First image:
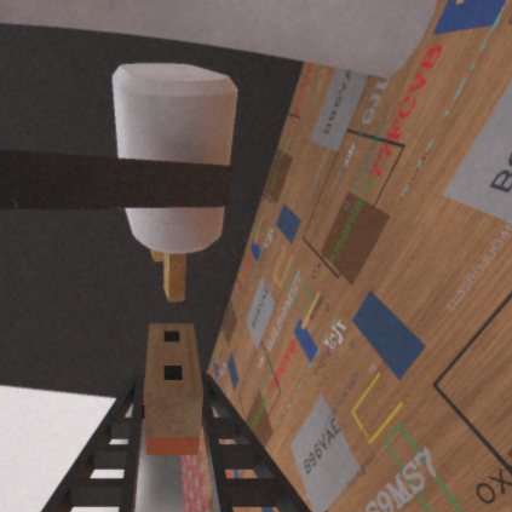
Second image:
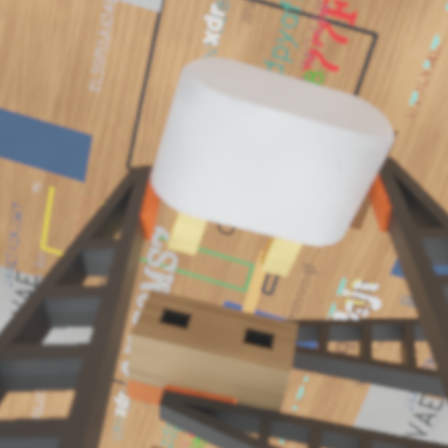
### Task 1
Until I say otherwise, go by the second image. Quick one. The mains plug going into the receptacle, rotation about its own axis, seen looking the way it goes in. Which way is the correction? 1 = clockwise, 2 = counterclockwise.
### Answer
1

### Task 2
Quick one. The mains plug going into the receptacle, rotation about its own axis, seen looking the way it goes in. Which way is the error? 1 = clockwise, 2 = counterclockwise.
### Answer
2

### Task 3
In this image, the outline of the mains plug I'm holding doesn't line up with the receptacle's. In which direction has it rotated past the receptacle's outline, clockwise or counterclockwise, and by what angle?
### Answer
Counterclockwise, 11°.

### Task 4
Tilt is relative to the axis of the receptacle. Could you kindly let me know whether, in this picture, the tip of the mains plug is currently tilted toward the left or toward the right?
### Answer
The tip is tilted toward the left.

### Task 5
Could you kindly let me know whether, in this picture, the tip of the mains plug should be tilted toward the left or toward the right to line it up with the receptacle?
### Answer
The tip should be tilted toward the right.

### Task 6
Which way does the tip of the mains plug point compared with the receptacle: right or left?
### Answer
Left

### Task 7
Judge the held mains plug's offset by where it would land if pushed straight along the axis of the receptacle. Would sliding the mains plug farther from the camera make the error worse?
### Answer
No

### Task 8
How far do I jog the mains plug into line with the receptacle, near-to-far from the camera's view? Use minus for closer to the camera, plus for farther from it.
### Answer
+2.1 mm
